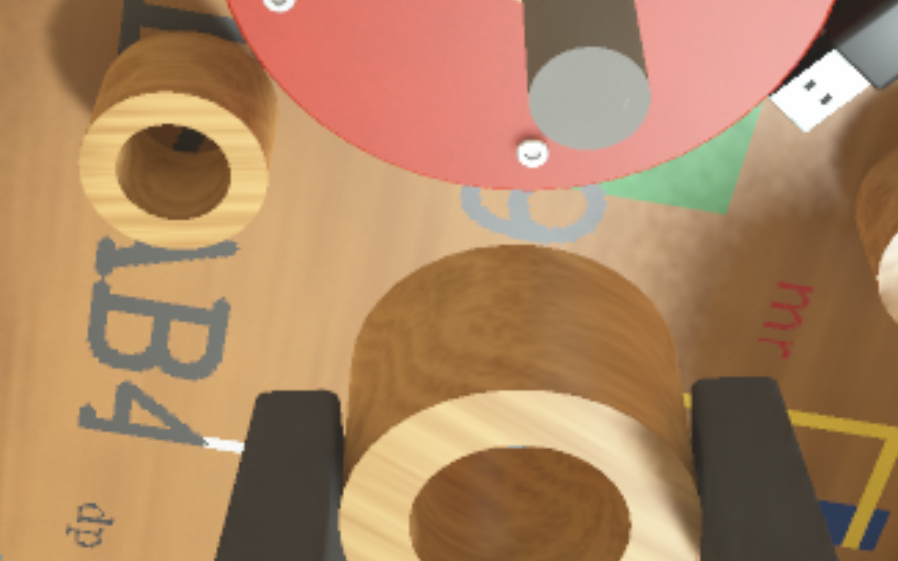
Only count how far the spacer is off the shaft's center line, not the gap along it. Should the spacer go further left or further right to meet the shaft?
right
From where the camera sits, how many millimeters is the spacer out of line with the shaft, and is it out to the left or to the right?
9 mm, to the left
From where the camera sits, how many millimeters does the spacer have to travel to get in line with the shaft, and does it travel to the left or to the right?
9 mm, to the right
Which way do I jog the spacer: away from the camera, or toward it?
toward
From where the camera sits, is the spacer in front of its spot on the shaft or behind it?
behind
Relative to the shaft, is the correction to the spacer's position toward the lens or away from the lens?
Toward the lens
